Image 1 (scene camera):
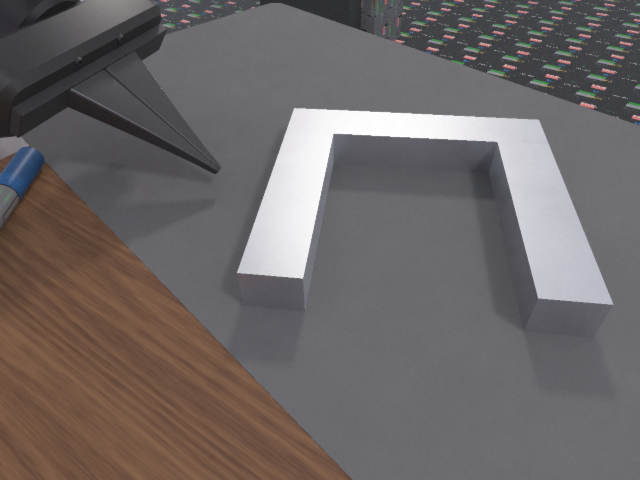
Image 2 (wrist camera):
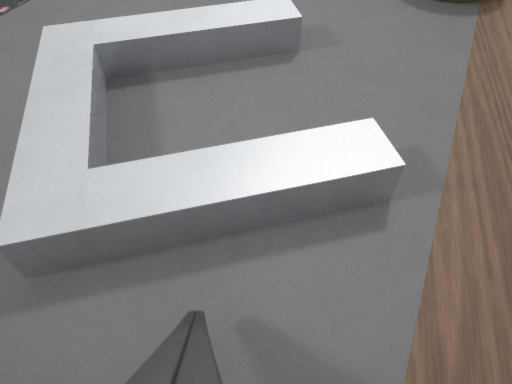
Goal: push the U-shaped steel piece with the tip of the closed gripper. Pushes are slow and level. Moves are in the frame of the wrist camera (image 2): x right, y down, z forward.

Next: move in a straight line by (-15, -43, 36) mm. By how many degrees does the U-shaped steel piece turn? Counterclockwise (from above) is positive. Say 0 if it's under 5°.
0
